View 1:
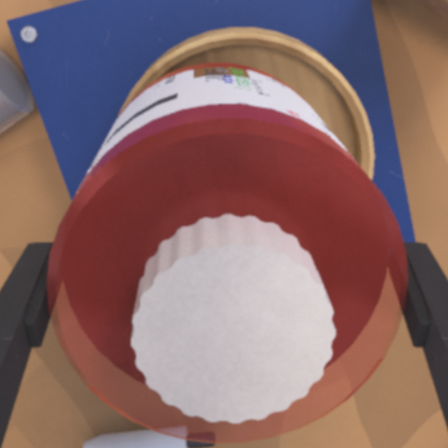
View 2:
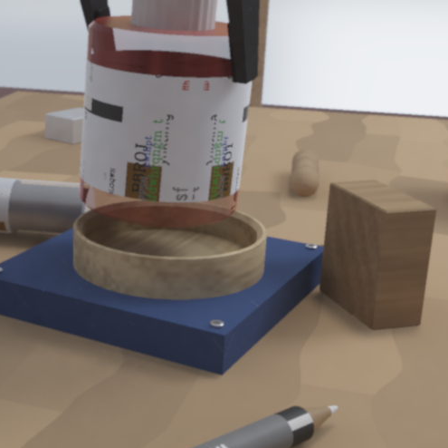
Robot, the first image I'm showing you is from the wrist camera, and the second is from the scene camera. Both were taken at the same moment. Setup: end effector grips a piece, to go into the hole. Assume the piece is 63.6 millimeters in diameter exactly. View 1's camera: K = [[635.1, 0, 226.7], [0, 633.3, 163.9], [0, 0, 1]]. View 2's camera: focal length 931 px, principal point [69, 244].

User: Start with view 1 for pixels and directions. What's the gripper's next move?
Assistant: Swing the piece's back end 3 degrees to the left, pivoting on its leading end. Move the piece 7 mm to the right. Then push it straight in.
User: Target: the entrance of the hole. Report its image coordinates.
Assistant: [242, 166]
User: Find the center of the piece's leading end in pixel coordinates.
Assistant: [217, 175]
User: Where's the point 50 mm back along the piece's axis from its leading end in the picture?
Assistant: [225, 249]
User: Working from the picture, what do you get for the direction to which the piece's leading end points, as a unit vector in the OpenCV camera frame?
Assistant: [-0.04, -0.29, 0.96]
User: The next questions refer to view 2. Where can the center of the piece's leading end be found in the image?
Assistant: [156, 203]
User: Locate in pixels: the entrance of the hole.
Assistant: [169, 226]
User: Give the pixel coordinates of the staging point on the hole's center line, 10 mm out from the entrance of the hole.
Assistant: [170, 202]
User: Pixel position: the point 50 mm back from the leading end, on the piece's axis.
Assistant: [167, 80]
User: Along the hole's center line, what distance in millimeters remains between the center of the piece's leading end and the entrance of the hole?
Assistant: 8 mm
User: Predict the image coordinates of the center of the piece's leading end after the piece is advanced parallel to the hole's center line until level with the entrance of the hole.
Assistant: [156, 222]
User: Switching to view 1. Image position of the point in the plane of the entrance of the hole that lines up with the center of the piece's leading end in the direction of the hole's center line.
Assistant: [218, 166]
